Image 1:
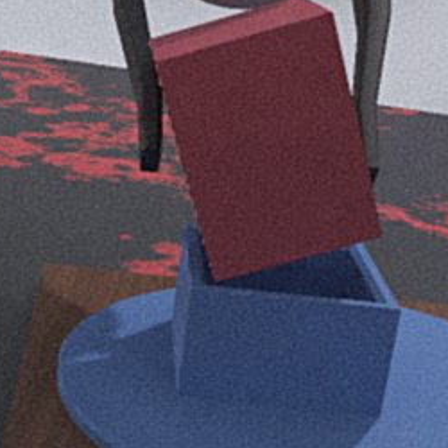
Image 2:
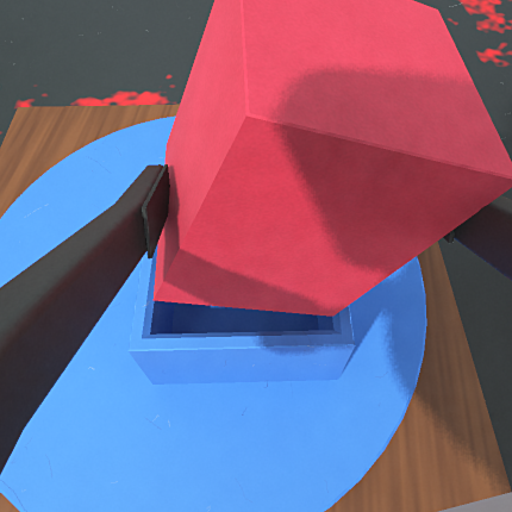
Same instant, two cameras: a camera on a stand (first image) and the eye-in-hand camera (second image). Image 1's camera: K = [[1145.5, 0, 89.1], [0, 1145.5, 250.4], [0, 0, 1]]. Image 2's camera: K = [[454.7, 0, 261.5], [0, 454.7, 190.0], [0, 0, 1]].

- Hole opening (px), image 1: (283, 263)
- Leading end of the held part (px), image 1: (285, 235)
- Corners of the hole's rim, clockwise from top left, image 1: (199, 230), (350, 245), (381, 301), (207, 283)
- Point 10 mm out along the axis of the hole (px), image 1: (288, 236)
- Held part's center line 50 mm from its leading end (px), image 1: (251, 99)
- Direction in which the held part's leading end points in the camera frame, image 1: [0.28, 0.92, 0.29]
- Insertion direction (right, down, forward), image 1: [-0.09, 0.94, 0.32]
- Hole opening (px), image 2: (242, 248)
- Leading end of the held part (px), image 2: (245, 227)
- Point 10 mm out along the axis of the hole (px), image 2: (241, 233)
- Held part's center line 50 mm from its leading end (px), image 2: (313, 128)
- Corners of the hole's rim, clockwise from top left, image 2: (167, 184), (316, 181), (334, 327), (148, 332)
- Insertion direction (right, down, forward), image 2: [0.00, 0.60, 0.80]
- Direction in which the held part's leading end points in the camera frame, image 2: [-0.37, 0.56, 0.75]
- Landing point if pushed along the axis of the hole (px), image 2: (246, 244)
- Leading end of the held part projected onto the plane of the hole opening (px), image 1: (280, 264)

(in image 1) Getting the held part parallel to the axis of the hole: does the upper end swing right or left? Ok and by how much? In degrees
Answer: Right, 21°

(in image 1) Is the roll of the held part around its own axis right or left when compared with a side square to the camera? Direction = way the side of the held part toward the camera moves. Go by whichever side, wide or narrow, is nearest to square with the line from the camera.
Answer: Right

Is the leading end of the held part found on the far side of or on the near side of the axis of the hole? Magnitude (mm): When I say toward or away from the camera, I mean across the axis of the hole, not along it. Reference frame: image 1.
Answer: Near side, 1.9 mm

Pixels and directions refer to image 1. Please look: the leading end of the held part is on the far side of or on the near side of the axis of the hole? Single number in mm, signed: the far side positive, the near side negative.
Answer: -1.9

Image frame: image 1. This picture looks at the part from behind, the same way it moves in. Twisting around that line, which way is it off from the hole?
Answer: Counterclockwise.

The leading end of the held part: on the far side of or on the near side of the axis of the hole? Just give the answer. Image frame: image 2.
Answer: Far side

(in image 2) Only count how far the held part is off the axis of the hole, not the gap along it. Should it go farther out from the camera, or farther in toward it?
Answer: Farther in toward the camera, 1.6 mm.
